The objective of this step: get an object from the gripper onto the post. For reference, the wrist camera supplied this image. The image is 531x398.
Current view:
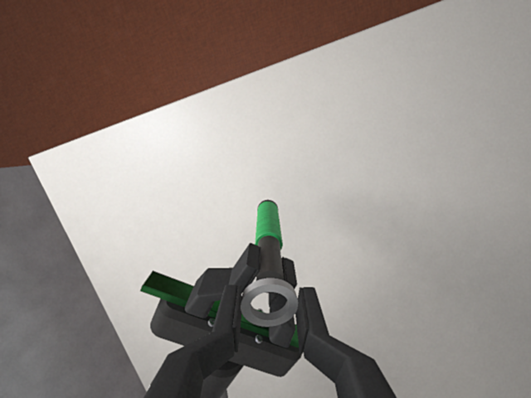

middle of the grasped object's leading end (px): (268, 299)
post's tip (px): (270, 282)
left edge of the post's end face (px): (256, 282)
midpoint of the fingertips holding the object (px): (269, 299)
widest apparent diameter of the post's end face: 28 px
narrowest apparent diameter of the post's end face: 22 px
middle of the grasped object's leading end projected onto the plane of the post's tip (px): (268, 290)
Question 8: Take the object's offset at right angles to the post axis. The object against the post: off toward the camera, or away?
away
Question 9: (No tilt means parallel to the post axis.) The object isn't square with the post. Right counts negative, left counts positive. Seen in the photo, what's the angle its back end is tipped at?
-3.3°
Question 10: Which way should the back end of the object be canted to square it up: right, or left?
It should be canted left.
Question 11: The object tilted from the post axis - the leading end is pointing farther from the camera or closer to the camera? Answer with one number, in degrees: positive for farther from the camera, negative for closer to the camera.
-2.4
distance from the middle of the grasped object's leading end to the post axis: 6.3 mm
